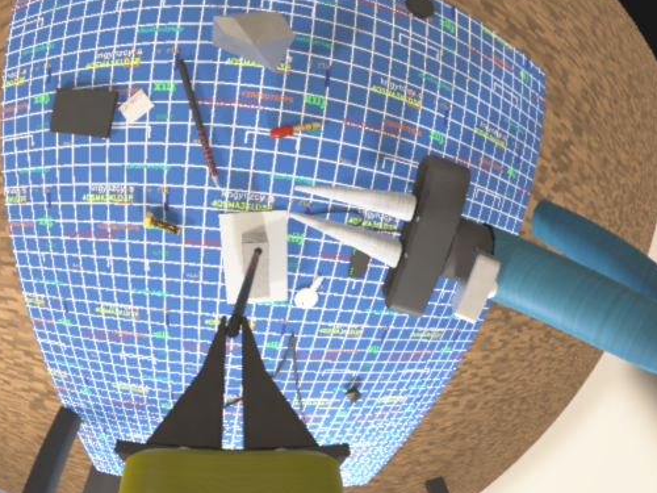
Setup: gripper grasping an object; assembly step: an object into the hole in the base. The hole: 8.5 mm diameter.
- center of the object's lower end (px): (257, 251)
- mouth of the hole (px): (258, 251)
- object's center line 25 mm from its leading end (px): (254, 259)
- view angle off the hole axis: 22 degrees
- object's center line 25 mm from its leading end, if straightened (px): (258, 261)
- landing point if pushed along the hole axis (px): (257, 249)
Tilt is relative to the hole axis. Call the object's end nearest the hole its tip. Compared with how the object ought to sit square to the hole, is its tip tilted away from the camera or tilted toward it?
Away from the camera
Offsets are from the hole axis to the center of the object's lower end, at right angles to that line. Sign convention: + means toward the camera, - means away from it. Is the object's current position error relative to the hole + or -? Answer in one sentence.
The error is +.
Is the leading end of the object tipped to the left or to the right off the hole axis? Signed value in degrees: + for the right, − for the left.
8
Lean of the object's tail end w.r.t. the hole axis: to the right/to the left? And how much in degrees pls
8 degrees left
